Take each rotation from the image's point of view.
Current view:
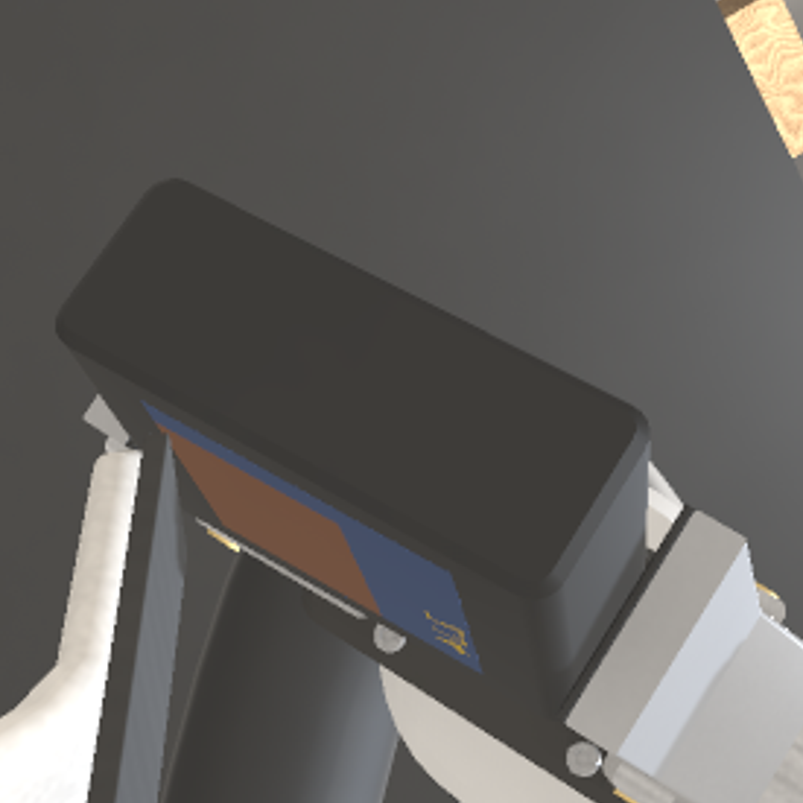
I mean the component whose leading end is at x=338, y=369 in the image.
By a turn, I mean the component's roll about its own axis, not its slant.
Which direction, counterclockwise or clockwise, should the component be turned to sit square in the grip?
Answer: clockwise
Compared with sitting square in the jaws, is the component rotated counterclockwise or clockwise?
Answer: counterclockwise
